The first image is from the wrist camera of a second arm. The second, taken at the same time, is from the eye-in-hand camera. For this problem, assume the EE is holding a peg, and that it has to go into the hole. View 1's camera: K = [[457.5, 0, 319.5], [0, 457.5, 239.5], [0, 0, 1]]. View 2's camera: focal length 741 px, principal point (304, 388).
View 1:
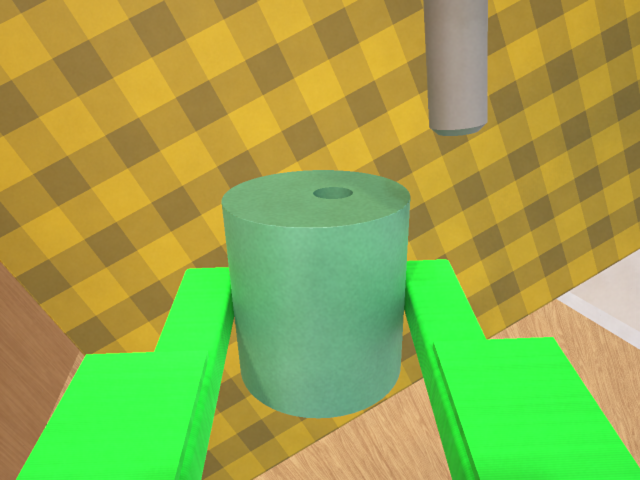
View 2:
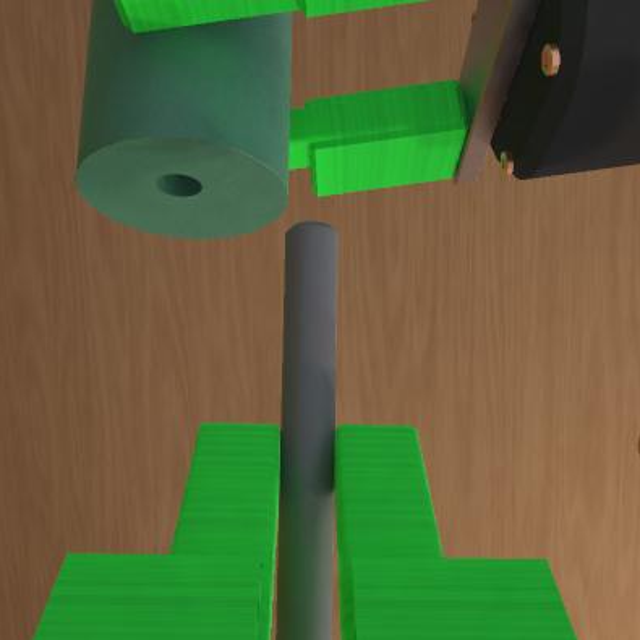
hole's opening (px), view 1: (332, 192)
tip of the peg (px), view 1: (457, 131)
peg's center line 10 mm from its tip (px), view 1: (456, 60)
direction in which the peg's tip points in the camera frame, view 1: [0.14, 0.91, 0.38]
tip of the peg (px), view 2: (311, 227)
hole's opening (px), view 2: (179, 185)
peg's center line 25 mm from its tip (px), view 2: (308, 385)
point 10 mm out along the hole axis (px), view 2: (176, 235)
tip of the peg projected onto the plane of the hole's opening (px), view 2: (313, 130)
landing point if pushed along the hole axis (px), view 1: (448, 236)
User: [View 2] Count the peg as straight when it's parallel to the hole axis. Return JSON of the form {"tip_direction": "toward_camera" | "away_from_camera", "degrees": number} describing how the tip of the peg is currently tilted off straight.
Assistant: {"tip_direction": "toward_camera", "degrees": 7}
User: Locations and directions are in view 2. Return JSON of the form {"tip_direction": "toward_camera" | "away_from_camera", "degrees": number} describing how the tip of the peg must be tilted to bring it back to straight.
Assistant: {"tip_direction": "away_from_camera", "degrees": 7}
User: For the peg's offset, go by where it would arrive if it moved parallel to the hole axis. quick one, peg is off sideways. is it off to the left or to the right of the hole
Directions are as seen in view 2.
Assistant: to the right
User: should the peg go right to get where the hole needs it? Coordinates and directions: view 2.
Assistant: no
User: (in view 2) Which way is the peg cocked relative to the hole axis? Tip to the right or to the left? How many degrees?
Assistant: 0°
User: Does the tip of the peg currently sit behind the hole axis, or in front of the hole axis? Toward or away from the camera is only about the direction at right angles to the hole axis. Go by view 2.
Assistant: in front
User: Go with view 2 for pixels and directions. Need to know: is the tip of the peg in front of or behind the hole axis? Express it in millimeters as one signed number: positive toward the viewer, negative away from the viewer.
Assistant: 21.3
